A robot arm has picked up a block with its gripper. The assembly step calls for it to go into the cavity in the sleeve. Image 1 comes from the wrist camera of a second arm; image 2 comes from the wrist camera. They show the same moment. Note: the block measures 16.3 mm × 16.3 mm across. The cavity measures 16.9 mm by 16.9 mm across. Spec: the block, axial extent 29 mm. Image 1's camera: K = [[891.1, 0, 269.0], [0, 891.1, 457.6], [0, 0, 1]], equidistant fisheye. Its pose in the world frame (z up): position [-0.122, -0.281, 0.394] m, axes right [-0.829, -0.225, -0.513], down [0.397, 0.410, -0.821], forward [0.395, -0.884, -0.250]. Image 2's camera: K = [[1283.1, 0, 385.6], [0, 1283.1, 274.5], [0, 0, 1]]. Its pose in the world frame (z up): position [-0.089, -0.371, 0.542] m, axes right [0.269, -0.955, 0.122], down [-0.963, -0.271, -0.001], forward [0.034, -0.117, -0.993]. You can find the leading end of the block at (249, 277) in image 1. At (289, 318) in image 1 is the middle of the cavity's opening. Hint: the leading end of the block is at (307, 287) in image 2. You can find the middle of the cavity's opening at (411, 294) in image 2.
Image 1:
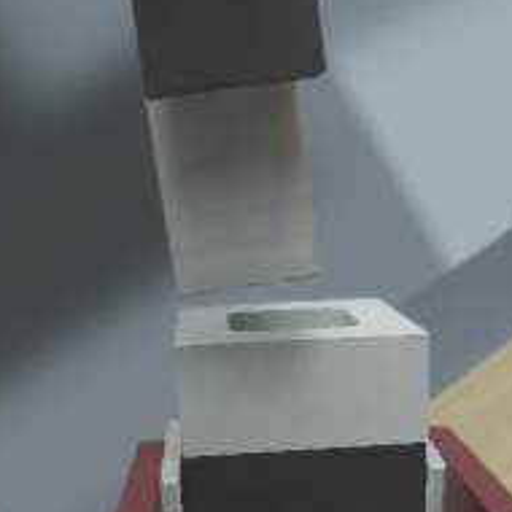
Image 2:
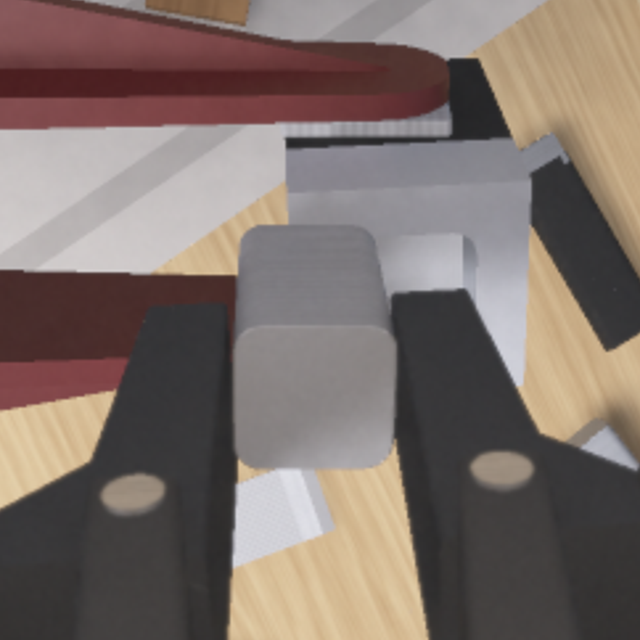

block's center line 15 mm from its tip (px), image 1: (230, 152)
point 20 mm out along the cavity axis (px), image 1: (284, 169)
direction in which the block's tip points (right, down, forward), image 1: [0.14, 0.94, 0.31]
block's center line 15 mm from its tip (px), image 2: (310, 340)
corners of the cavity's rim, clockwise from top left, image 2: (343, 239), (477, 231), (475, 346), (347, 353)
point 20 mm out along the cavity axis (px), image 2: (427, 379)
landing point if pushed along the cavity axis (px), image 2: (305, 258)
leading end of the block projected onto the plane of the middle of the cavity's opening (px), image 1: (252, 338)
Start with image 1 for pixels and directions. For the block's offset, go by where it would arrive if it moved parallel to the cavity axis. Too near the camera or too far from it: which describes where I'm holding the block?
Too near the camera.
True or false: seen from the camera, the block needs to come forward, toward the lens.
False
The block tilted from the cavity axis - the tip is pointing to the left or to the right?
right
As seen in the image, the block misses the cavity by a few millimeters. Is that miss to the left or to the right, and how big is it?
To the left, 4.8 mm
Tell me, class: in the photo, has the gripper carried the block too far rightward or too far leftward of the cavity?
It has carried it too far leftward.
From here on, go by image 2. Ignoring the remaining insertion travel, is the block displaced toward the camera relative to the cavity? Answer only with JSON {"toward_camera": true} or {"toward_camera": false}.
{"toward_camera": true}
